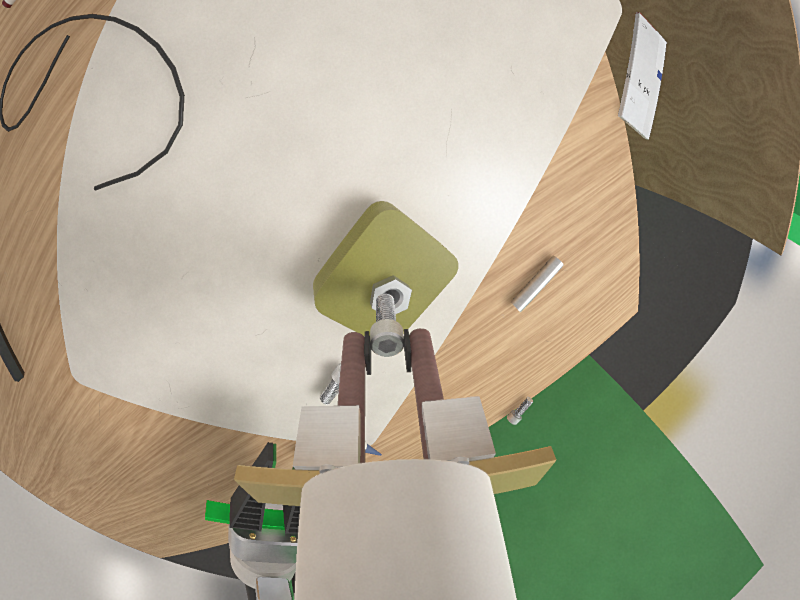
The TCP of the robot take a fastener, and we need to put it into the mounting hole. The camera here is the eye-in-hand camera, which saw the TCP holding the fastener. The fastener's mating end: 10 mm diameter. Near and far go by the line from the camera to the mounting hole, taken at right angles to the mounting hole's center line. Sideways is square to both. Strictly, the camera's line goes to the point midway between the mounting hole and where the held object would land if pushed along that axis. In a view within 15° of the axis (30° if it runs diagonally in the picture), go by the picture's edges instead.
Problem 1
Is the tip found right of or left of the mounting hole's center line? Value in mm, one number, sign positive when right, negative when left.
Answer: -3.8
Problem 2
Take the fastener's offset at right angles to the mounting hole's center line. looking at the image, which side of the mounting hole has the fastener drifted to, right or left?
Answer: left
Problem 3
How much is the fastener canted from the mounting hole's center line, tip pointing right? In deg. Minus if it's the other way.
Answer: 13
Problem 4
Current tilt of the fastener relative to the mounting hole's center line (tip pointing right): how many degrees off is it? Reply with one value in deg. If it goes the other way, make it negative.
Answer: 13
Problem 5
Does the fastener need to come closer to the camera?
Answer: No.
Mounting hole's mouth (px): (391, 299)
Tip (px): (385, 300)
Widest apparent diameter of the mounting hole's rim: 19 px
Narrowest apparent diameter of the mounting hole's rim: 15 px
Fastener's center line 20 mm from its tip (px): (386, 324)
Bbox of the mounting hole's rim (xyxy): [382, 290, 400, 307]
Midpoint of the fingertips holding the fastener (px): (387, 340)
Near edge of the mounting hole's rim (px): (388, 292)
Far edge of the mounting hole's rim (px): (395, 305)
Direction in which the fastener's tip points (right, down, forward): [-0.07, -0.58, 0.81]
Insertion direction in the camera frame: [-0.28, -0.50, 0.82]
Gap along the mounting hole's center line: 9.4 mm
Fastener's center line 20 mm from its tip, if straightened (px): (394, 321)
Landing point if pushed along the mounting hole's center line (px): (381, 292)
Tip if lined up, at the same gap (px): (396, 307)
